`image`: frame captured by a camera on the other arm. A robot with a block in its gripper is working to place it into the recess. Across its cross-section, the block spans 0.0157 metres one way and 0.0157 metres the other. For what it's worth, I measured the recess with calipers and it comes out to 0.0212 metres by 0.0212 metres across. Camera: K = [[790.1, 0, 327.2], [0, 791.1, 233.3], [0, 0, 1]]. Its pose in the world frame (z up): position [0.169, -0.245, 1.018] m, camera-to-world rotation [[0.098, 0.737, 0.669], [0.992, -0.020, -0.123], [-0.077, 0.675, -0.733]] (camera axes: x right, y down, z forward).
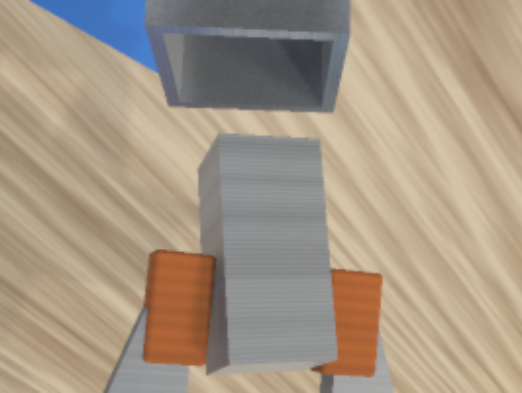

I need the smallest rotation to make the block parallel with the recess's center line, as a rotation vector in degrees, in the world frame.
[4, -1, -3]

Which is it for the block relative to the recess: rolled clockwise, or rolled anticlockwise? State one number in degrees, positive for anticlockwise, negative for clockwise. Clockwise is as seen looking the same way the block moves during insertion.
-15.5

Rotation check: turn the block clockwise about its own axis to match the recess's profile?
no

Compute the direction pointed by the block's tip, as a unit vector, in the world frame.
[-0.56, -0.09, -0.82]

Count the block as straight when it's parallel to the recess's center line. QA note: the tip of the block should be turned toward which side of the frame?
Right

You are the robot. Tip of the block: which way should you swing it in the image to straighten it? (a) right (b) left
a

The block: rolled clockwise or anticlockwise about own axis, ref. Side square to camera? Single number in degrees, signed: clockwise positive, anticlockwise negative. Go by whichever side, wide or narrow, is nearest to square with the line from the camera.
16.2

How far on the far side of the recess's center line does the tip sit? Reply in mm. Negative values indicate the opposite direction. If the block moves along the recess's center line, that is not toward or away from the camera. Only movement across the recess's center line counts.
17.7

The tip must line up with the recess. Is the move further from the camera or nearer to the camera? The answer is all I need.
nearer

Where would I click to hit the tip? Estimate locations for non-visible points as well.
[256, 154]

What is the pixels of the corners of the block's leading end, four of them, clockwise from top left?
[218, 132], [320, 138], [289, 172], [197, 168]

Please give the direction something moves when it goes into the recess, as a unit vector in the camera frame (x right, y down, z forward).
[0.01, -0.97, 0.24]

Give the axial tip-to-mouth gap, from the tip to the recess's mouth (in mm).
5.2

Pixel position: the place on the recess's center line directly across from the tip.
[248, 109]
